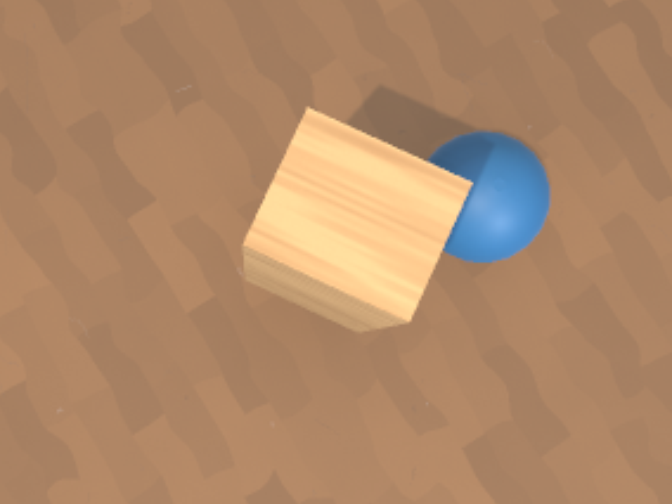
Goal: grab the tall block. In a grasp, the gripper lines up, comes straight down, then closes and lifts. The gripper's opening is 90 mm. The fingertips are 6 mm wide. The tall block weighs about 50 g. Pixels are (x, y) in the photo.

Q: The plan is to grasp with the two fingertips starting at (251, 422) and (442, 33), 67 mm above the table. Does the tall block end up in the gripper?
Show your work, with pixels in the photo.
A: Way in: clear.
The fingers overlap it by 12 mm from their tips.
Width at the pads: 29 mm
Once gripped, the pads press on it head-on.
Weight: about 50 g
Center of mass: (337, 240), 1 mm horizontally from the middle of where it's gripped
The pads can hold that.
Answer: Yes
